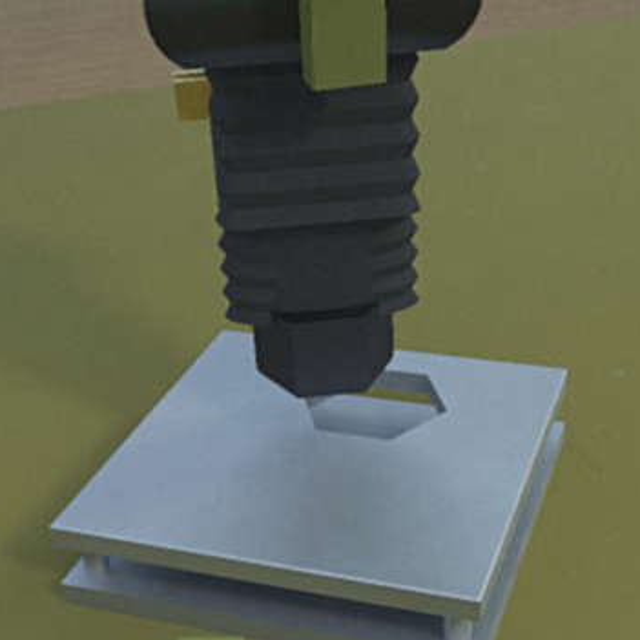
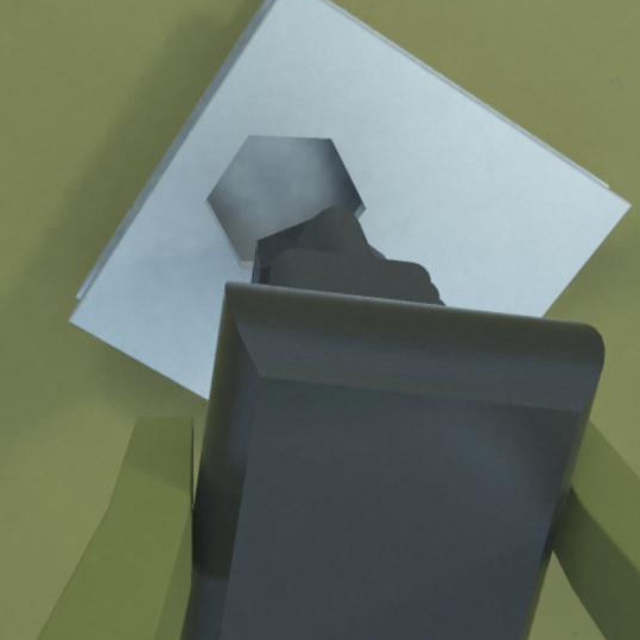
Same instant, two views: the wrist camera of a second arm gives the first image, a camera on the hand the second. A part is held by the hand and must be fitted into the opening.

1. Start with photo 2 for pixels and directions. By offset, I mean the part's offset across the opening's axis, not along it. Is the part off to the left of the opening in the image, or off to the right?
It's off to the right.
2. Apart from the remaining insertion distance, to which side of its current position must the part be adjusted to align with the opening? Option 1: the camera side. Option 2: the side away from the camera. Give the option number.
1
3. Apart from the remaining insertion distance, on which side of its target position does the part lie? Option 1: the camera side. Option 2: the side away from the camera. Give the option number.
2
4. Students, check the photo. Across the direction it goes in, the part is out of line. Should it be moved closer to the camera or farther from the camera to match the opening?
Closer
